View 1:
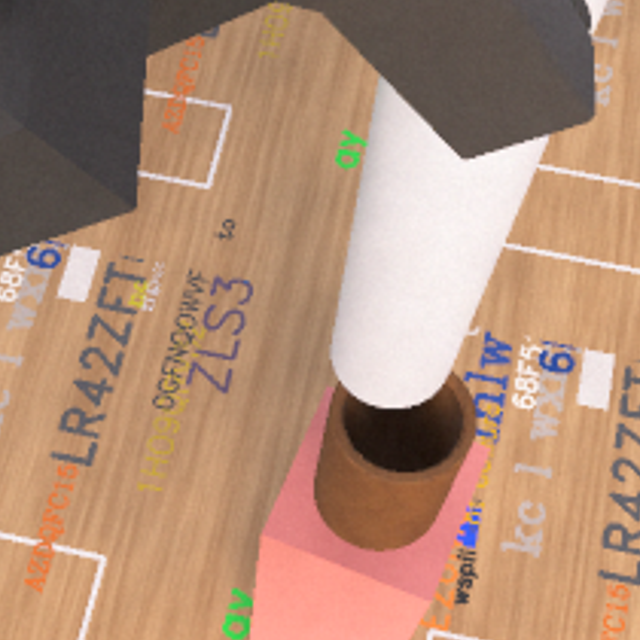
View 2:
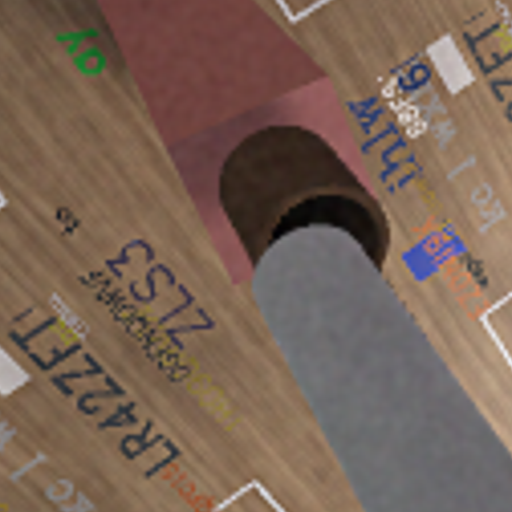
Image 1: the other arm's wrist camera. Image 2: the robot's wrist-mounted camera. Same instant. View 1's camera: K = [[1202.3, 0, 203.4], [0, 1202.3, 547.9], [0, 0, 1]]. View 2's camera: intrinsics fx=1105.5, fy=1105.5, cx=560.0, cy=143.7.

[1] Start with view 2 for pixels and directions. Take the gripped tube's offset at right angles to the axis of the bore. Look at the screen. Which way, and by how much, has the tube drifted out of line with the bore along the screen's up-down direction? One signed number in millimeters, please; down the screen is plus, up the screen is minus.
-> -1.5 mm
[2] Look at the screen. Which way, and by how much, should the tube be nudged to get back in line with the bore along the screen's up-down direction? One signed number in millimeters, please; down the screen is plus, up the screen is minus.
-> +1.5 mm
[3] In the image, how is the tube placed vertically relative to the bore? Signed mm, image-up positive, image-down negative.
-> +1.5 mm
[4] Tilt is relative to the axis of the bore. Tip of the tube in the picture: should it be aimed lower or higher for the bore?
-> lower
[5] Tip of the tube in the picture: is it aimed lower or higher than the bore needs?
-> higher
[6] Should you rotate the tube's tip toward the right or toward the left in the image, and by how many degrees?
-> Toward the right, 1.9°
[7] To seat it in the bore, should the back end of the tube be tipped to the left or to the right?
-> left
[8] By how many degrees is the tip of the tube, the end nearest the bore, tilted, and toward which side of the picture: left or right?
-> 1.9° to the left
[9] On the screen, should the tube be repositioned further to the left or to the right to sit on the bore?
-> It should be repositioned further to the right.
